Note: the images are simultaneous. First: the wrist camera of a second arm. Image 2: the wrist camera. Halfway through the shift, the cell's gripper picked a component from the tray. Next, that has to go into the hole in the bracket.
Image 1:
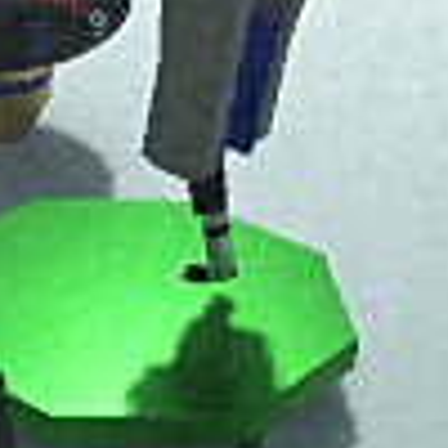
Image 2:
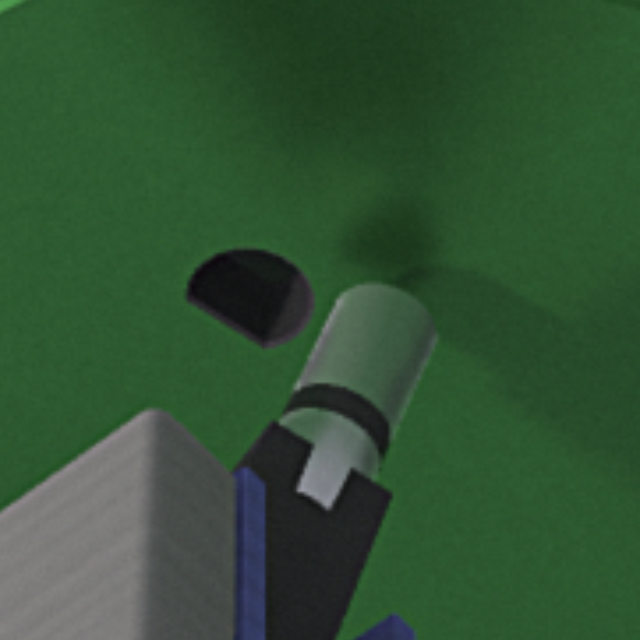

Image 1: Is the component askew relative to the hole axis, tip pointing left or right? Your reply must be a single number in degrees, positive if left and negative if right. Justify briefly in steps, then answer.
Tip at (221, 277)
10 mm back along its center line: (212, 218)
If it were straight, that would be at (225, 222)
The difference has a component of 13.3 px left
At about 6.29 px/mm, that's 13.3 / 6.29 = 2.1 mm
Its back end leans asin(2.1 / 10) = 12° that way, so its tip points right
Final answer: -12

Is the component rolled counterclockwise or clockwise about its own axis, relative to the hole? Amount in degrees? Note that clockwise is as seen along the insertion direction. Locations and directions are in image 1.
9 degrees counterclockwise

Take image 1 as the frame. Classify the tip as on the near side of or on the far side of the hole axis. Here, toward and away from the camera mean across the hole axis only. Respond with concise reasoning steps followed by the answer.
Image 1: tip at (221, 277), hole at (196, 273)
Image 2: tip at (386, 321), hole at (250, 299)
Let g be the gap along the axis, d the offset away from image 1's camera, and s the offset to the right in image 1
s ≈ 4.0 mm
In image 1 it looks -0.3 mm out along the axis: 0.88 g + 0.48 d = -0.3
In image 2 it looks 7.0 mm across the axis (right is positive): -0.95 d + 0.3 s = 7.0
Solving: g = 3.0 mm, d = -6.1 mm
Final answer: near side

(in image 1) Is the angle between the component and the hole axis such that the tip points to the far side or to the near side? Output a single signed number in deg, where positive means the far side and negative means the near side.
-12
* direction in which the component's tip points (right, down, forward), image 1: [0.13, 0.98, 0.18]
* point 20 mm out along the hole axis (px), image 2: (219, 562)
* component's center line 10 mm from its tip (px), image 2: (322, 459)
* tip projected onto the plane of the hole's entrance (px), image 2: (389, 285)
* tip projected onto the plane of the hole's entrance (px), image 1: (219, 293)

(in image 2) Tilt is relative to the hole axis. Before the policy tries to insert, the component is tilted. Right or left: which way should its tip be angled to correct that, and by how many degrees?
Left, 15 degrees

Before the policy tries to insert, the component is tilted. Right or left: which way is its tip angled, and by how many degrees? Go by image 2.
Right, 15 degrees
